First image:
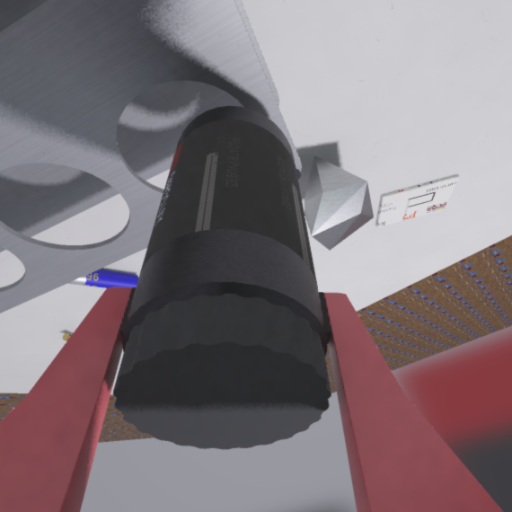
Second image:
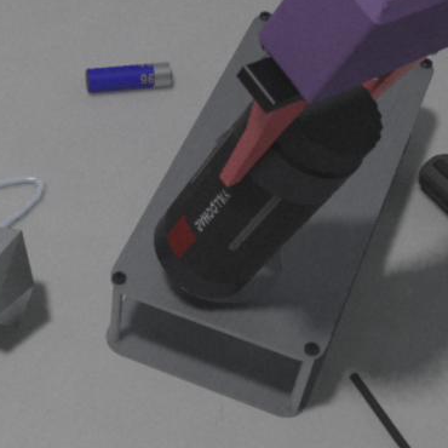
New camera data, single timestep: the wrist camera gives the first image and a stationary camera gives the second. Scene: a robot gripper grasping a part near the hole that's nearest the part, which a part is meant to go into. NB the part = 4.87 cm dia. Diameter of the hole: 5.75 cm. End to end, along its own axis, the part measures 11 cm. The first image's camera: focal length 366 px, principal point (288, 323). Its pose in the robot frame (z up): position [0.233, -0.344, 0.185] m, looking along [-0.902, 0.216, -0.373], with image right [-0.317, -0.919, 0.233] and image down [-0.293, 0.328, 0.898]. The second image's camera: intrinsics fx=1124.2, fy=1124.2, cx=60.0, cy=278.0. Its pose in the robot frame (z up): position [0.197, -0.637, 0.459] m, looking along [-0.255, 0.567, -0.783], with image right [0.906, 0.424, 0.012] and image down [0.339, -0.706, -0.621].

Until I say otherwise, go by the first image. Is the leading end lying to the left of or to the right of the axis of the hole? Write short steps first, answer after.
Leading end at (236, 168), hole at (190, 148)
Gap along the axis ≈ 14.0 mm
Pushed straight in, it lands at (230, 144)
Its miss has a component of 39.8 px to the right
Scale that way ≈ 2.36 px/mm
Offset = 39.8 / 2.36 = 16.9 mm
Answer: Right
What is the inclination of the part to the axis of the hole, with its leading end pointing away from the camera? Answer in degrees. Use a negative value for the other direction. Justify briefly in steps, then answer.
If it were straight, the part would be seen about 44° from end-on
It's seen about 26° from end-on
Its rear end leans 44 - 26 = 18° nearer to the camera, so its leading end points further from the camera
Answer: 18
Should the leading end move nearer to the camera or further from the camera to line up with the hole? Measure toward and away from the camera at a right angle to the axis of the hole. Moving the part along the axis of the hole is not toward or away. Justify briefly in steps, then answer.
The first image: leading end at (236, 168), hole at (190, 148)
The second image: leading end at (200, 253), hole at (222, 254)
Let g be the gap along the axis, d the offset away from the first image's camera, and s the offset to the right in the first image
s ≈ 16.9 mm
In the first image it looks 8.9 mm out along the axis: 0.65 g + 0.76 d - 0.06 s = 8.9
In the second image it looks -9.7 mm across the axis (right is positive): -0.85 d - 0.52 s = -9.7
Solving: g = 14.0 mm, d = 1.1 mm
Answer: Nearer
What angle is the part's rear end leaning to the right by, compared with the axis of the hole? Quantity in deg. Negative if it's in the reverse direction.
-9
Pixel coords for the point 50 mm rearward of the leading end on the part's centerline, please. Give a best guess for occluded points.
(233, 240)
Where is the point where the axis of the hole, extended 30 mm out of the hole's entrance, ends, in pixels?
(201, 203)
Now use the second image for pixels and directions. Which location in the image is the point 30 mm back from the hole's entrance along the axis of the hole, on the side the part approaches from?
(230, 212)
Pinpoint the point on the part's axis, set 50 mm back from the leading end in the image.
(253, 193)
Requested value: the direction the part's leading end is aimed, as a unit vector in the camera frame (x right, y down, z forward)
[-0.34, 0.49, 0.80]
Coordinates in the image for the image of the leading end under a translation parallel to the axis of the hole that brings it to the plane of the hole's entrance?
(197, 272)
